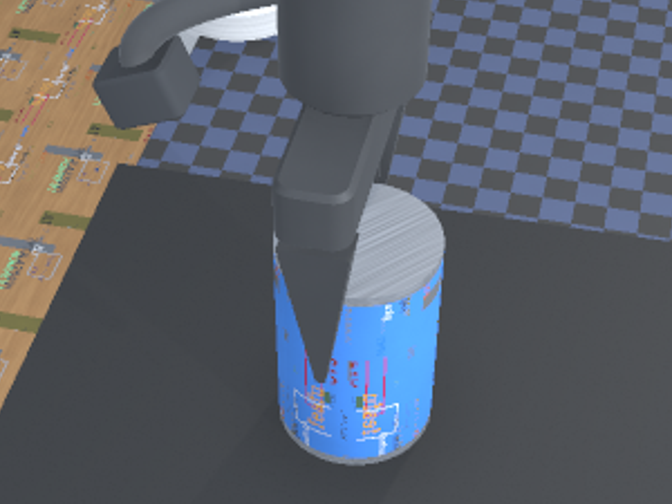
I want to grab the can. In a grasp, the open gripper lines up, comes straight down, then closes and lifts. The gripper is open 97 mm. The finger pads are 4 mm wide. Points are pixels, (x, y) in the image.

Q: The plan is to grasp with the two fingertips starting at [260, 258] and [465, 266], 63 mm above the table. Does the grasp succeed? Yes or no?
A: No
